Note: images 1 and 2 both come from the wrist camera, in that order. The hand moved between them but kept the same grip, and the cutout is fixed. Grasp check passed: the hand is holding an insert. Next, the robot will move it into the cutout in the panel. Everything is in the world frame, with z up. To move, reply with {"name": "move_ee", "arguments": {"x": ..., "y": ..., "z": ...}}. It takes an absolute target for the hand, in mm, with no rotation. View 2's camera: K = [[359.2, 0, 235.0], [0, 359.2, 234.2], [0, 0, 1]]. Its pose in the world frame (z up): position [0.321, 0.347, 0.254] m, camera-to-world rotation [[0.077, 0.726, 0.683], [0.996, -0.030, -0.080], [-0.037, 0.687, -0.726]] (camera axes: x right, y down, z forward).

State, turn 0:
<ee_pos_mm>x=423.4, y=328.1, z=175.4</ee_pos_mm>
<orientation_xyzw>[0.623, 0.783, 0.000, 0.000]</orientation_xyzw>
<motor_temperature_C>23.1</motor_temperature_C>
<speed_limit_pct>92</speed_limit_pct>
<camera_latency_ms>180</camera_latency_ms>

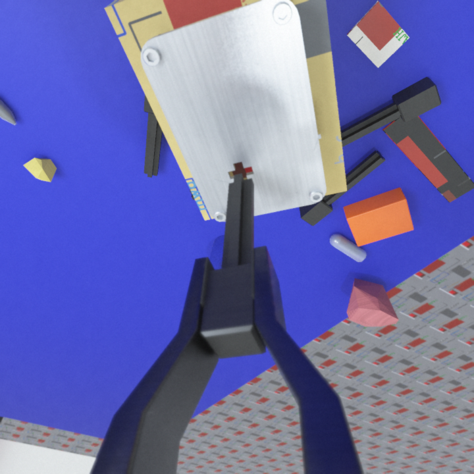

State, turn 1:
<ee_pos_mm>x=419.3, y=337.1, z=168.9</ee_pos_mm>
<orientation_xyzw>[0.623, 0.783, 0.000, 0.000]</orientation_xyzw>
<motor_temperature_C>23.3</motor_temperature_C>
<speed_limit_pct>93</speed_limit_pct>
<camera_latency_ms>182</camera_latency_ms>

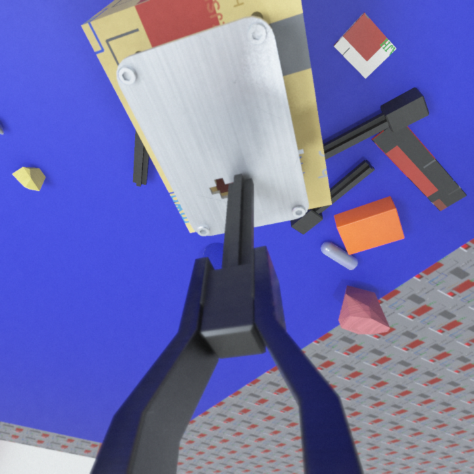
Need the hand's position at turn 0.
x=423.4, y=328.1, z=175.4
